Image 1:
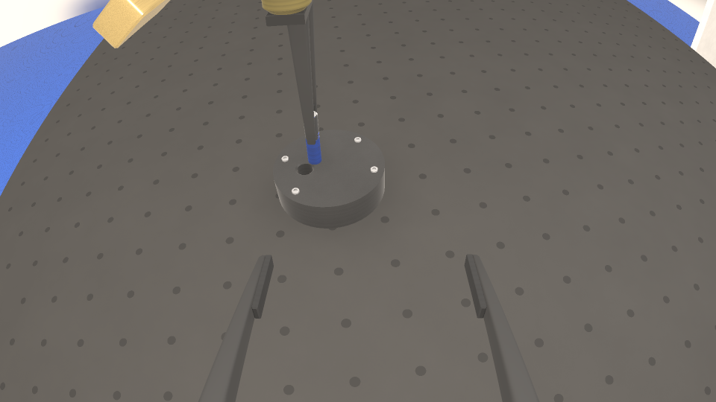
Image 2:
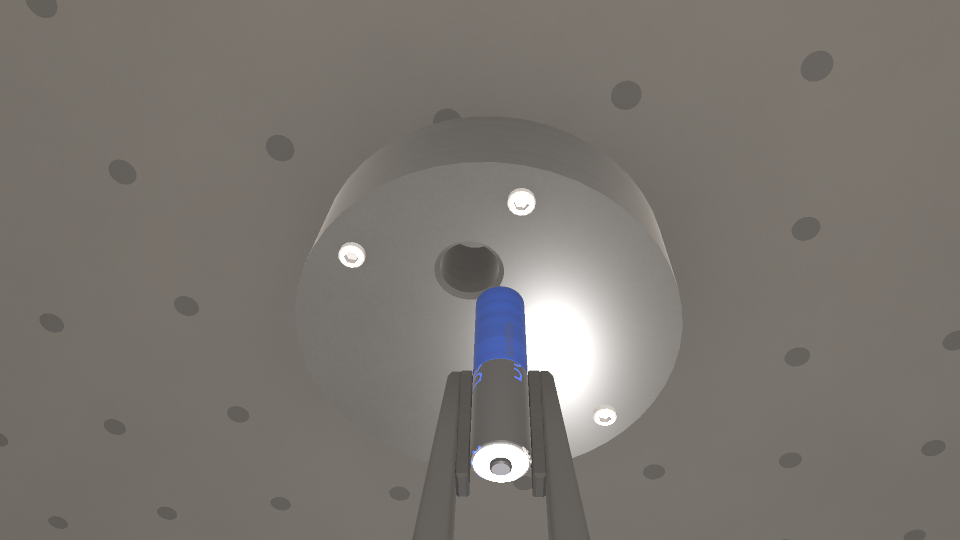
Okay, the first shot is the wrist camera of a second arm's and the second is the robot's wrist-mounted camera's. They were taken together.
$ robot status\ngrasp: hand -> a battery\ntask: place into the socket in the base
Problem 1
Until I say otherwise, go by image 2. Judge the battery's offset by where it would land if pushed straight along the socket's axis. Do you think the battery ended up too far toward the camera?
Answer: No

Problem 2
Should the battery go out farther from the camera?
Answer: No

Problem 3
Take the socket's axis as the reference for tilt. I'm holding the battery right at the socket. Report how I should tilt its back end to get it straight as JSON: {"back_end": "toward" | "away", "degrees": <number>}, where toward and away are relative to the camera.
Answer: {"back_end": "toward", "degrees": 1.5}

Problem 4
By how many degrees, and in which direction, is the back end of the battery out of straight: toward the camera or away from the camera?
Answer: 1.5°, away from the camera

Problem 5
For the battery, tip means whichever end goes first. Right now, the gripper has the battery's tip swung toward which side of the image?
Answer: Left

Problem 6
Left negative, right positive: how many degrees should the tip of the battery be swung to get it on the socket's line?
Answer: 1.6°

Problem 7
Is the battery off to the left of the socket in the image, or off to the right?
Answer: It's off to the right.

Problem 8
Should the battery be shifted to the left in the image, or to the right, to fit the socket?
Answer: It should be shifted to the left.

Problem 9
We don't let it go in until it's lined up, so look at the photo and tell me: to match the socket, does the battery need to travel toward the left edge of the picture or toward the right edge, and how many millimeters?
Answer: Toward the left edge, 7.1 mm
